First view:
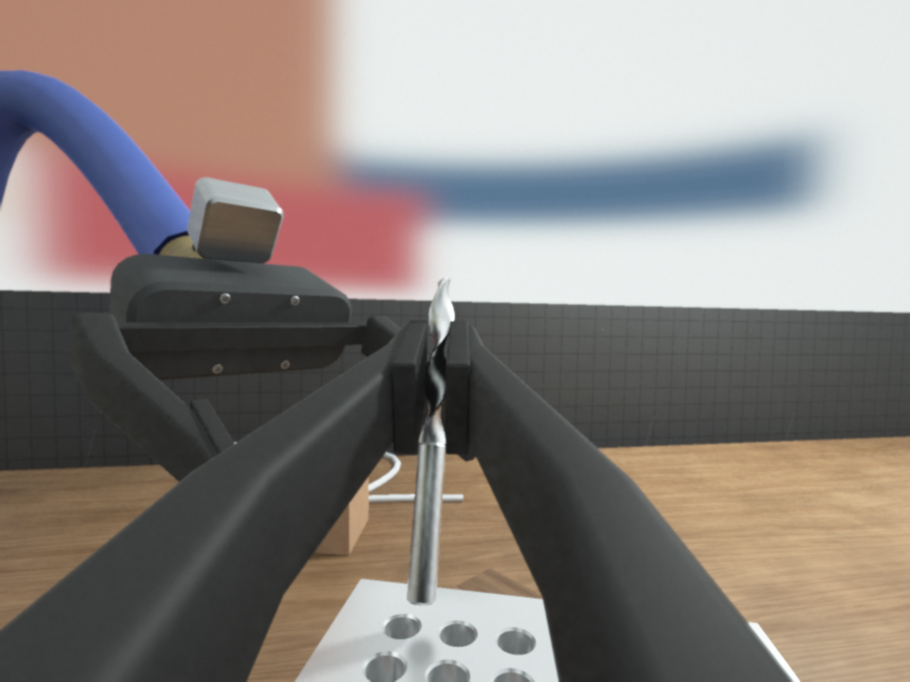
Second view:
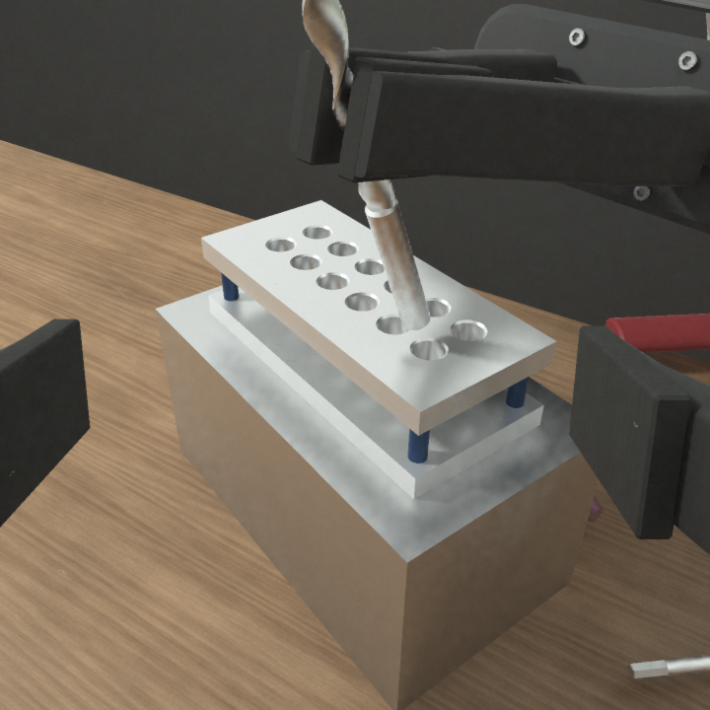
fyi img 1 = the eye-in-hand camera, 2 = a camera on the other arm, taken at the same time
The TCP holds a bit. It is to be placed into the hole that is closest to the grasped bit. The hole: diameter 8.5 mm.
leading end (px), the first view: (421, 602)
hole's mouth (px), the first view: (402, 626)
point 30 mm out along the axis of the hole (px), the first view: (403, 505)
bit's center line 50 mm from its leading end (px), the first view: (435, 398)
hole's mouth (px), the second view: (429, 348)
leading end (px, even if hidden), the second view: (416, 321)
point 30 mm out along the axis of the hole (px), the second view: (437, 241)
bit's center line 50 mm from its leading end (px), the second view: (366, 157)
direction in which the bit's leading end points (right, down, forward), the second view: [0.26, 0.63, 0.73]
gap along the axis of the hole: 6.1 mm
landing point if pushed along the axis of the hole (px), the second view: (415, 341)
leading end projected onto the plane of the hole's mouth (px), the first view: (420, 626)
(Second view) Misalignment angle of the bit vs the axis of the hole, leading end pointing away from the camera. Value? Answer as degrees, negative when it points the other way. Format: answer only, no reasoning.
+14.8
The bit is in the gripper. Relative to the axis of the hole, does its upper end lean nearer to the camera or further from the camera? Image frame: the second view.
nearer
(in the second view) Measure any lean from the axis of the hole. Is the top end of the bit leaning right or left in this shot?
Left.
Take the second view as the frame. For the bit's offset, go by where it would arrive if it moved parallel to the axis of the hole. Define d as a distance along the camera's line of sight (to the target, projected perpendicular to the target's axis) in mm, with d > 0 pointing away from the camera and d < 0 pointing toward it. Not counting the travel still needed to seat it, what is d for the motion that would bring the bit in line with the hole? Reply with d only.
-2.9
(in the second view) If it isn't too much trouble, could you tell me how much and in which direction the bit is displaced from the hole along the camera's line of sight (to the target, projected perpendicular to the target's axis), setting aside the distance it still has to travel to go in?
2.9 mm away from the camera
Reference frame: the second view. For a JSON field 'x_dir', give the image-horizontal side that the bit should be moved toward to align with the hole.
right
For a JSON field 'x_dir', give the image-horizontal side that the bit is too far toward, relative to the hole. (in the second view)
left
